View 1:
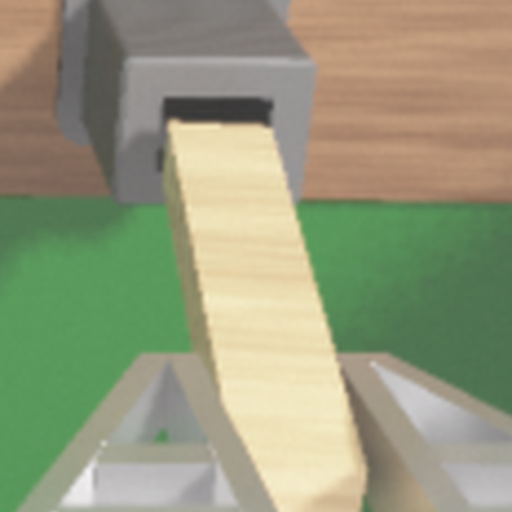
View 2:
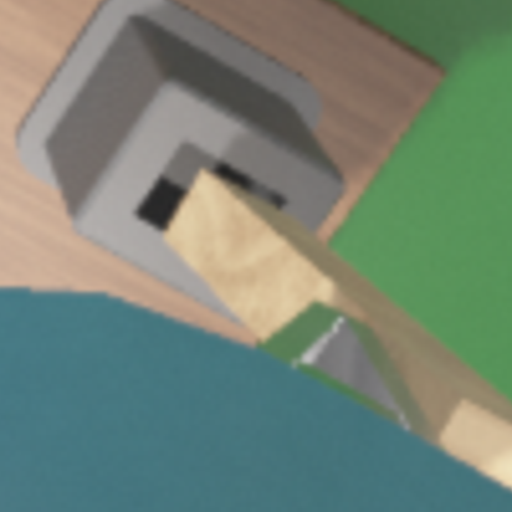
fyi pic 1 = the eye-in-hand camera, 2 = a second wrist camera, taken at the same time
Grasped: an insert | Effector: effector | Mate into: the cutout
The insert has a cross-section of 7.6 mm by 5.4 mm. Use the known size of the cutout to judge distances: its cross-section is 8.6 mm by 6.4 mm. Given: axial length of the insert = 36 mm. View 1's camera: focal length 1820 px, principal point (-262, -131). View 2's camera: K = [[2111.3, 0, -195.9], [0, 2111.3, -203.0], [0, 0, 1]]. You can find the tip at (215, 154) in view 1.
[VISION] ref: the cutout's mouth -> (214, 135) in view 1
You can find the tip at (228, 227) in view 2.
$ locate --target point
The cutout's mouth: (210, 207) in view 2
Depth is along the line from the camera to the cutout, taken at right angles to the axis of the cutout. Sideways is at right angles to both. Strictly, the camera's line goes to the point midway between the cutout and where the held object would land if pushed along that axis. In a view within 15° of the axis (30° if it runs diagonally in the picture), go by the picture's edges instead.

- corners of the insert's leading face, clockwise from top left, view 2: (203, 168), (293, 217), (253, 285), (162, 238)
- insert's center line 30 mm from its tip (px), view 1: (279, 432)
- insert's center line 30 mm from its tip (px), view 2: (440, 425)

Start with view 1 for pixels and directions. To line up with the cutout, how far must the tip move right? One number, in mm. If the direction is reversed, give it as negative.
1
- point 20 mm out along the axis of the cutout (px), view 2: (283, 345)
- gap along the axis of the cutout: 3 mm
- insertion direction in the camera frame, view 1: [0.00, -0.31, 0.95]

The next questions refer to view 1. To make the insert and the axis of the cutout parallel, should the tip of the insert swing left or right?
left

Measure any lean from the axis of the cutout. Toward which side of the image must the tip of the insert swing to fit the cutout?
Left
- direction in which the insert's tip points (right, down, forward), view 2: [-0.18, -0.15, 0.97]
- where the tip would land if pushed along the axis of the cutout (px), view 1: (206, 136)
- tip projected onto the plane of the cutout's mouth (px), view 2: (219, 209)
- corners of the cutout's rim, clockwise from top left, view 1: (162, 96), (273, 98), (265, 172), (155, 171)
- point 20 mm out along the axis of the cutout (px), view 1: (287, 268)

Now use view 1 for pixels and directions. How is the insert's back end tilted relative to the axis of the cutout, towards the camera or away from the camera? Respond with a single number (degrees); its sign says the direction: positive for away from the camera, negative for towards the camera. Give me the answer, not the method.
4

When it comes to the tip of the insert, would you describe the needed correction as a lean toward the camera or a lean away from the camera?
Away
